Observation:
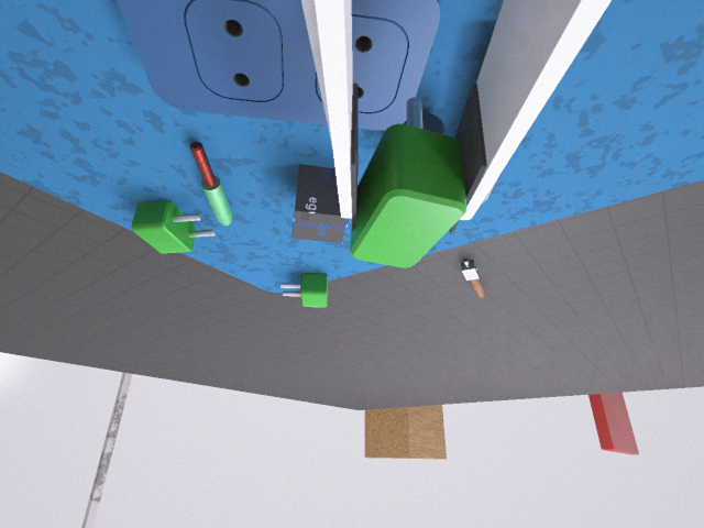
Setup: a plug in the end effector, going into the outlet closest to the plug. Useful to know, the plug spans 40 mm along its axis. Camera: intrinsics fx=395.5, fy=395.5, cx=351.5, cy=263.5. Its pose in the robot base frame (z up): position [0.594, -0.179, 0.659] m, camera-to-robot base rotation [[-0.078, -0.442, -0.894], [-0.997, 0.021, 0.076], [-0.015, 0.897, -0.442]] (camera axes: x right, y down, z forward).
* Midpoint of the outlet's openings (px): (359, 70)
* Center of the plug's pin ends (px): (401, 125)
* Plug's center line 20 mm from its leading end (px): (401, 176)
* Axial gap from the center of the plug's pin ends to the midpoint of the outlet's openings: 2.73 cm
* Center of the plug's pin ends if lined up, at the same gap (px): (359, 129)
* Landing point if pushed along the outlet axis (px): (397, 66)
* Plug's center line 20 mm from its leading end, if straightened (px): (403, 177)

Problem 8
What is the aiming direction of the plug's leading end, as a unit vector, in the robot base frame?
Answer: [-0.02, -0.03, -1.00]

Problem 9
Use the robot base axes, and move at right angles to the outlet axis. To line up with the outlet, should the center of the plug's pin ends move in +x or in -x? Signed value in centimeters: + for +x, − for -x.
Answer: -0.05

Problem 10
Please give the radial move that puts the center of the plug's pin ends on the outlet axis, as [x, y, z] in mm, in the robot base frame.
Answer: [-0.5, 13.1, 0.0]

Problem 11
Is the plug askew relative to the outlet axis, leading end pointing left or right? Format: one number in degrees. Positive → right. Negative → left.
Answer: 1.8

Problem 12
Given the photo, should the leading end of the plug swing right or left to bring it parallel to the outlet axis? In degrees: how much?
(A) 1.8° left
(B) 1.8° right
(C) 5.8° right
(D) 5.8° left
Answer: A

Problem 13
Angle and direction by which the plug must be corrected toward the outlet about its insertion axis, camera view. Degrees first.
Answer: 9.7° counterclockwise

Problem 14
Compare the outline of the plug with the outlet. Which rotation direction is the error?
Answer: Clockwise

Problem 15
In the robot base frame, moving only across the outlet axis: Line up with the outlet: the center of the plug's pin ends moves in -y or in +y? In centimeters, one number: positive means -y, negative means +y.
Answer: -1.31

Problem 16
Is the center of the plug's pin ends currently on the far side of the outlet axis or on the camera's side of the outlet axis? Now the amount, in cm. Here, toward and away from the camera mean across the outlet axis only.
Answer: 0.05 cm to the camera's side

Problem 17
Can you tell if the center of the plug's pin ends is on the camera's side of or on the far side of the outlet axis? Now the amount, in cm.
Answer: 0.05 cm to the camera's side

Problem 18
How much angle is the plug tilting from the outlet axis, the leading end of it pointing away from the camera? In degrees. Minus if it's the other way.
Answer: 1.1

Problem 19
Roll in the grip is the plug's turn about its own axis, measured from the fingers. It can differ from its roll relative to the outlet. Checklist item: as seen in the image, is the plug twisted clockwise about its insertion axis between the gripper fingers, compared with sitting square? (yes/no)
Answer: Yes

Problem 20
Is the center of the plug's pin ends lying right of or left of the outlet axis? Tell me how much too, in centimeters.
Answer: 1.31 cm right

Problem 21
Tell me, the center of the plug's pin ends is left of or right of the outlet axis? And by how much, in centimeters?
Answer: 1.31 cm right
